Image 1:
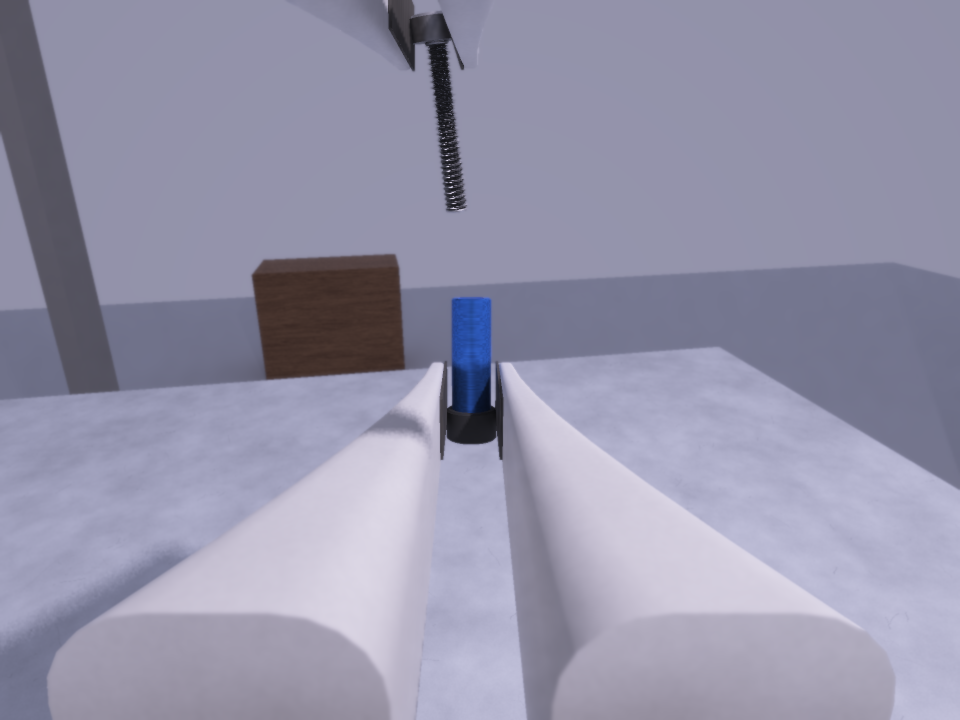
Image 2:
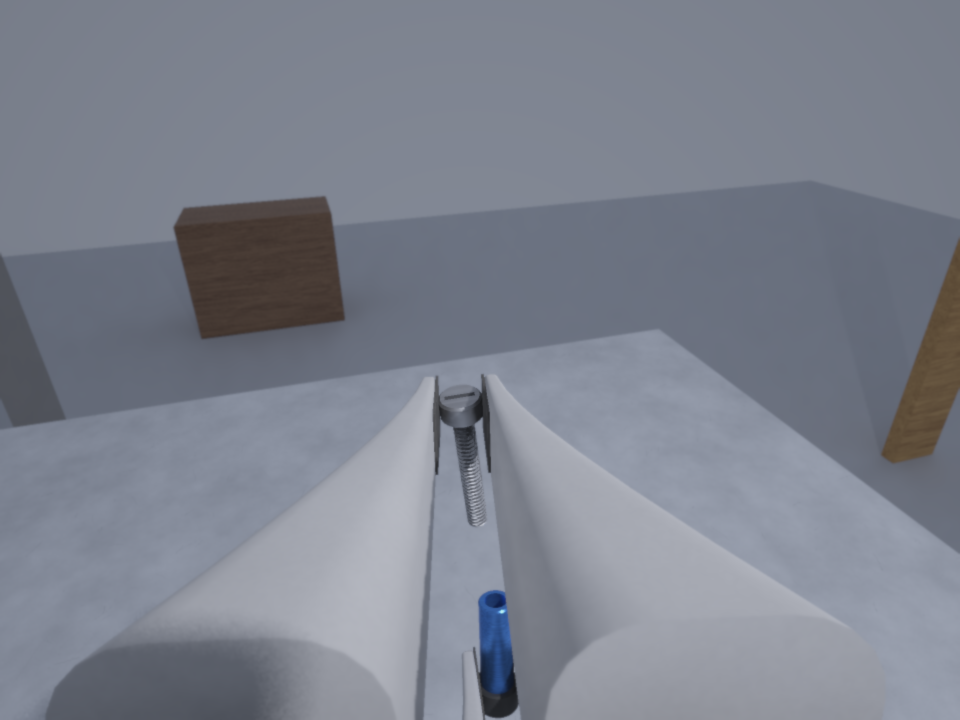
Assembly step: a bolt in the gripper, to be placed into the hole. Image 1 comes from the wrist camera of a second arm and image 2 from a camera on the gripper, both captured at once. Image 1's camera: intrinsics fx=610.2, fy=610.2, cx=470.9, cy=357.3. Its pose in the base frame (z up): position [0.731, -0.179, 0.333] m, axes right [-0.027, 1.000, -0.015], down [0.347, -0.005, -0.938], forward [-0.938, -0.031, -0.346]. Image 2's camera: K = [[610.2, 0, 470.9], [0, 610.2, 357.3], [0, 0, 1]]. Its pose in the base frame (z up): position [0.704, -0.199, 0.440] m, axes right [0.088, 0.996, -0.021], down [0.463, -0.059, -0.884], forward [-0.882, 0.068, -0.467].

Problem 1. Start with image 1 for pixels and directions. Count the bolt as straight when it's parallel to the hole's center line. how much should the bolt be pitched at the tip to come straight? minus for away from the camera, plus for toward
+15.8°
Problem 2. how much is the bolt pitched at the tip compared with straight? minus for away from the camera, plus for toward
-15.8°
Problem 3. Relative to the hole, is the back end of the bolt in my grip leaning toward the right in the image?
No
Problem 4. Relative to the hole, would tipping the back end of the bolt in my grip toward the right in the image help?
Yes
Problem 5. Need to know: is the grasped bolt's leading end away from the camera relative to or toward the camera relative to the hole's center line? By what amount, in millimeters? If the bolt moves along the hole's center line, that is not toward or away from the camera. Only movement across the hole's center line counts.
Away, 7.5 mm
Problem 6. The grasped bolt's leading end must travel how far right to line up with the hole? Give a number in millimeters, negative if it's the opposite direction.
3.7
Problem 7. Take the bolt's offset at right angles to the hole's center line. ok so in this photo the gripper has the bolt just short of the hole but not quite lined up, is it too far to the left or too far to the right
too far to the left
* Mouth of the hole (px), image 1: [471, 298]
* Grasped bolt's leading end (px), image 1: [456, 210]
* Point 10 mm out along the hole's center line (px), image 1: [471, 258]
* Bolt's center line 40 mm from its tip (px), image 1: [436, 40]
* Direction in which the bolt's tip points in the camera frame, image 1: [0.11, 0.91, 0.41]
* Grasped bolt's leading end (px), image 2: [477, 520]
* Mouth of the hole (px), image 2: [495, 600]
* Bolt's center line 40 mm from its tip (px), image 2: [462, 412]
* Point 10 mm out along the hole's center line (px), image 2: [494, 571]
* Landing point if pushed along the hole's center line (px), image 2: [479, 585]
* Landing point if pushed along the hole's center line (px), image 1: [457, 296]
